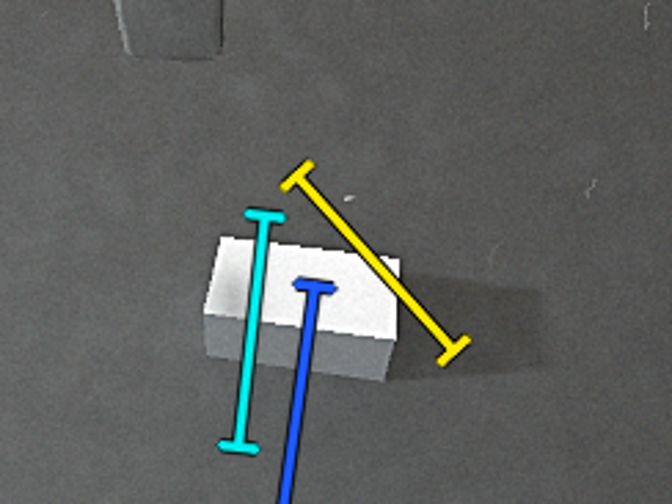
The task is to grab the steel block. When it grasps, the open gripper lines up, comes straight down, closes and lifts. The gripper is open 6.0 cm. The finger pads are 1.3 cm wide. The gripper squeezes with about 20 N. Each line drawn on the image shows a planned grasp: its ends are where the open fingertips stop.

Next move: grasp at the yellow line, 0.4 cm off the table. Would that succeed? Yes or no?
No
